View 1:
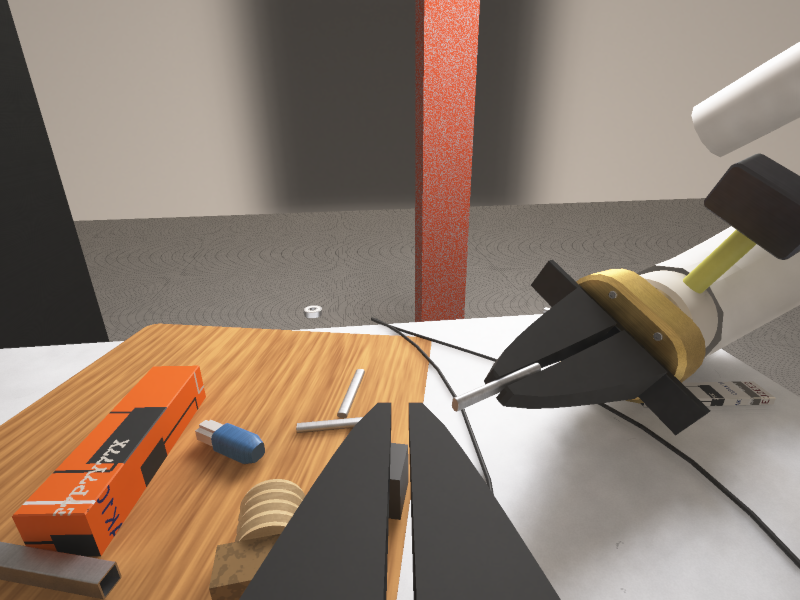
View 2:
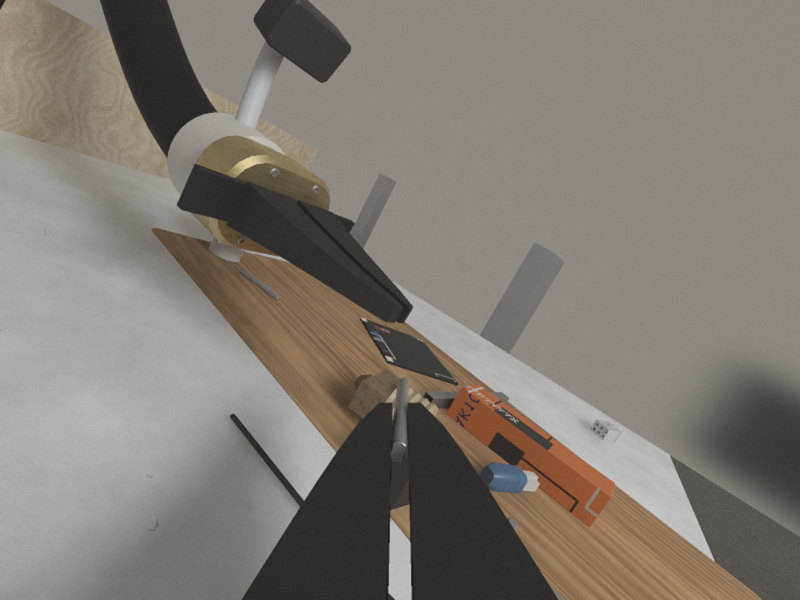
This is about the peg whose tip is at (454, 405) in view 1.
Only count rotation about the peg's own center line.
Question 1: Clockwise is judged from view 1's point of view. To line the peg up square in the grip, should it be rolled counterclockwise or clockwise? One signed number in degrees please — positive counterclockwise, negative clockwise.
-19

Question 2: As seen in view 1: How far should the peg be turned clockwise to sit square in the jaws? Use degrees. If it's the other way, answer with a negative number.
19

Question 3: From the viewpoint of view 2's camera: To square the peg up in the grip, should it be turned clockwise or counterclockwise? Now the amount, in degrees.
19° counterclockwise

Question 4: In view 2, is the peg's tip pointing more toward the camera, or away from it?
Away
